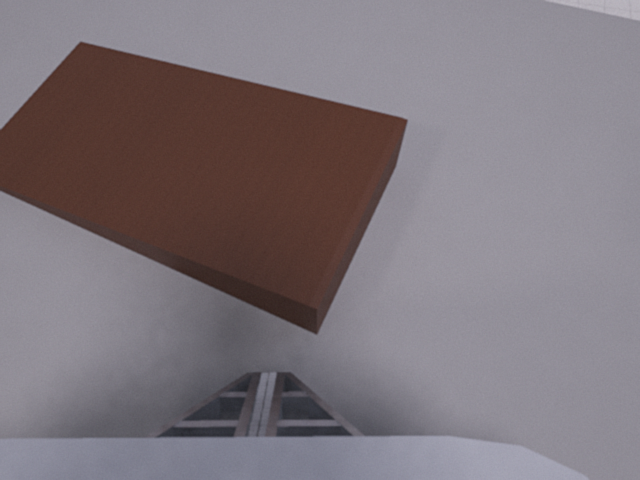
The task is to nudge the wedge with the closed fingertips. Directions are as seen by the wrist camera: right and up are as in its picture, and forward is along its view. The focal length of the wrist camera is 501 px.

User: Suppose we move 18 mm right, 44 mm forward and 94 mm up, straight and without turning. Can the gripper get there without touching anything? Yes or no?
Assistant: No

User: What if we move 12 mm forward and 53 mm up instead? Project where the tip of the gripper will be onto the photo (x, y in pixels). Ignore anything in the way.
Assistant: [275, 165]

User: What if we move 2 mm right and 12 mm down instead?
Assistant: [277, 457]
